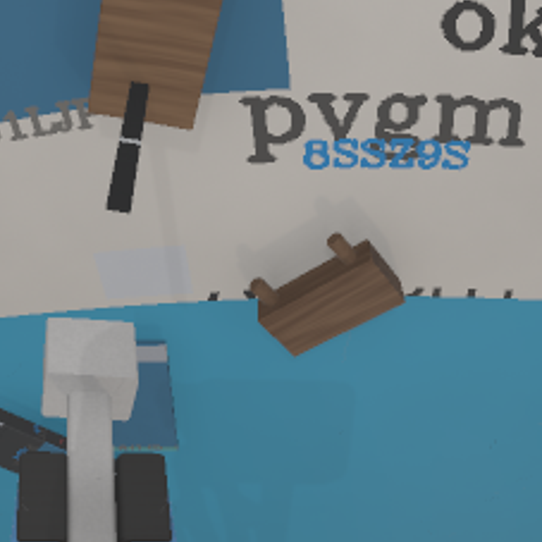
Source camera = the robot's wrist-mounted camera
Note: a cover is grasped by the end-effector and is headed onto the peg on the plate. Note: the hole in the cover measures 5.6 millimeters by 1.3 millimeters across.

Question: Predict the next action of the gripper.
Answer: Tilt the cover's rear end 8° to the left and 2° away from the viewer, pivoting on its leading end. Move the cover 1.4 mm to the right and 11.5 mm toward the viewer. Then guide it straight on.

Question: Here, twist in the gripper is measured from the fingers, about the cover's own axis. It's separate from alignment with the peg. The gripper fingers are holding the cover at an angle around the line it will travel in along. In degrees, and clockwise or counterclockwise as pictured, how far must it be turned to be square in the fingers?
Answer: 4 degrees, counterclockwise

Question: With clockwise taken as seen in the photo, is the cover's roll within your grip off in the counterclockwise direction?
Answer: No
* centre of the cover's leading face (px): (87, 340)
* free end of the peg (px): (118, 209)
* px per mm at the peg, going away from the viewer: 3.8
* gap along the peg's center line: 28.3 mm
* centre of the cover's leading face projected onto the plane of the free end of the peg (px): (104, 249)
